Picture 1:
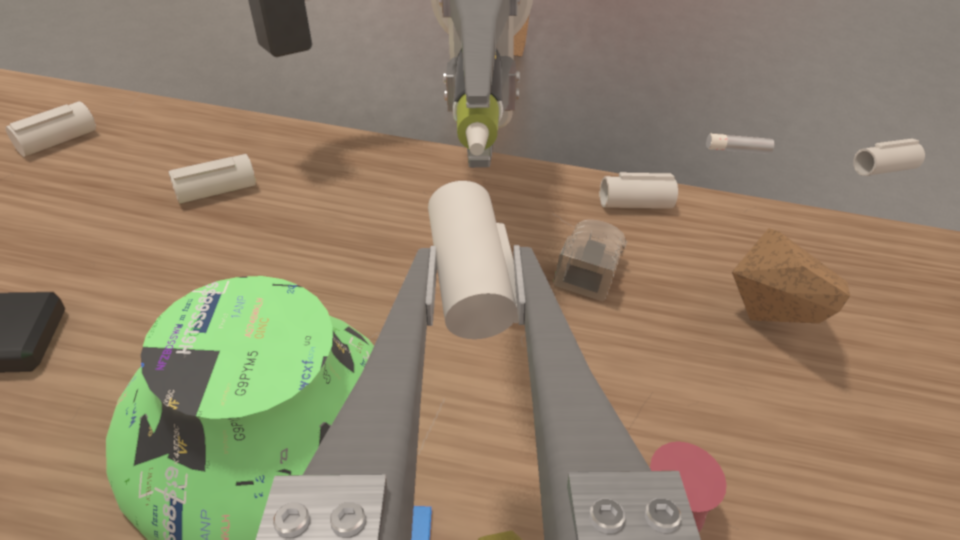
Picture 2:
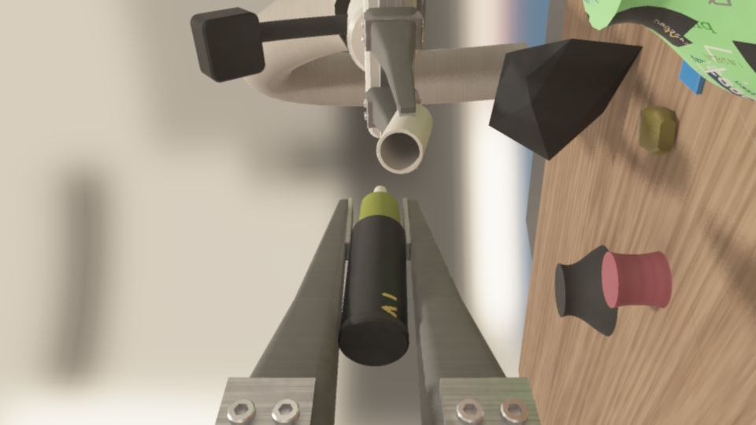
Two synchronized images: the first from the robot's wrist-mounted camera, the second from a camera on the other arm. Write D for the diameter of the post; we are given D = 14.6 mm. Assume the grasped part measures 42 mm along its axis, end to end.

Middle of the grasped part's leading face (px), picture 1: (459, 204)
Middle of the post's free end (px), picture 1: (476, 149)
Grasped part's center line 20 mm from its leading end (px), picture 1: (468, 253)
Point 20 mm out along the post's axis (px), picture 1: (476, 183)
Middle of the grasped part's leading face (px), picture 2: (399, 151)
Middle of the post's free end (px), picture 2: (380, 190)
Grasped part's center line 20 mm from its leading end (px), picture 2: (406, 136)
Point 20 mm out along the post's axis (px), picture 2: (381, 163)
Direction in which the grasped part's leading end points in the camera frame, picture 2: [-0.18, 0.42, -0.89]
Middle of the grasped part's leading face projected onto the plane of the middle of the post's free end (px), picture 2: (400, 179)
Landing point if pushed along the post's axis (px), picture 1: (461, 168)
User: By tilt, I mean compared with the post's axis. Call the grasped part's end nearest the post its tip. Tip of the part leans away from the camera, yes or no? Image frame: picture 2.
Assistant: No
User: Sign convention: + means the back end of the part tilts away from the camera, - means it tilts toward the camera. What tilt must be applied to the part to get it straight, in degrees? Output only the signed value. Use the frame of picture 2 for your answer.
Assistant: -9
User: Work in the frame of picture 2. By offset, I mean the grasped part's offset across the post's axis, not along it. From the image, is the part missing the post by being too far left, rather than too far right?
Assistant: No
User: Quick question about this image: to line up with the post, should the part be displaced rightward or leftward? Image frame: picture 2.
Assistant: It should be displaced leftward.
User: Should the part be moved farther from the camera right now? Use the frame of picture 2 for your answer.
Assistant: Yes
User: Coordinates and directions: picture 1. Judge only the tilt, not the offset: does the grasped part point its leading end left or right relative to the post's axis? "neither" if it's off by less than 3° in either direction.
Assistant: Left
